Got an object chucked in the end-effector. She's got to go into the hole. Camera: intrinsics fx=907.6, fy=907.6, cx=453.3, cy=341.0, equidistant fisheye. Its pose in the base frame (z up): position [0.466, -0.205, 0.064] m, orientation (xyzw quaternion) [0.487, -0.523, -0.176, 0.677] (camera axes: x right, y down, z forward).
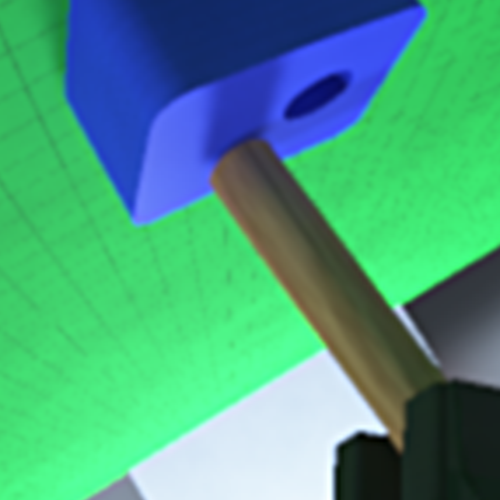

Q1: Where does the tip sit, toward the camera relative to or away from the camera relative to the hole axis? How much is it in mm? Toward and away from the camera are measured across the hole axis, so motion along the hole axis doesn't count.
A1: Away, 1.7 mm

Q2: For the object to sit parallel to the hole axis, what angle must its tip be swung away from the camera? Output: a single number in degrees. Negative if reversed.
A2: -9.0

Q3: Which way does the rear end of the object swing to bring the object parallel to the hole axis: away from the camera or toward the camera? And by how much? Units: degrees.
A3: Away, 9.0°

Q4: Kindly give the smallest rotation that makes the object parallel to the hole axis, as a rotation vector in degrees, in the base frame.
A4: [0, -10, 0]

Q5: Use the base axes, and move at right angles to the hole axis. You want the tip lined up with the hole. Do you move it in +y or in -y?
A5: -y

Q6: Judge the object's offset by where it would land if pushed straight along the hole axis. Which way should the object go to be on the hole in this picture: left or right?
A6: right

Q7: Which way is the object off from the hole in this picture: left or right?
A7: left

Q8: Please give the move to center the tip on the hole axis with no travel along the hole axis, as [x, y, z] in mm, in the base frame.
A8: [7.9, -12.3, 0.0]

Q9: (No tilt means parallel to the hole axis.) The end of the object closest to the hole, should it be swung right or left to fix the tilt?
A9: It should be swung right.

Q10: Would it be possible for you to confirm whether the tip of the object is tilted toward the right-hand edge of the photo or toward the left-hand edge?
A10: It is tilted toward the left-hand edge.

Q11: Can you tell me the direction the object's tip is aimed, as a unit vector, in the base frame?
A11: [-0.17, 0.00, -0.98]
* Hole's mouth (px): (318,95)
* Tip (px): (240,164)
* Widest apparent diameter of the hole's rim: 83 px
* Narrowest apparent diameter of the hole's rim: 26 px
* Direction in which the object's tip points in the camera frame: [-0.60, -0.78, 0.17]
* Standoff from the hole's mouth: 2.0 mm
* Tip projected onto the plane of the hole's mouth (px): (233,153)
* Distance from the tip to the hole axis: 14.6 mm
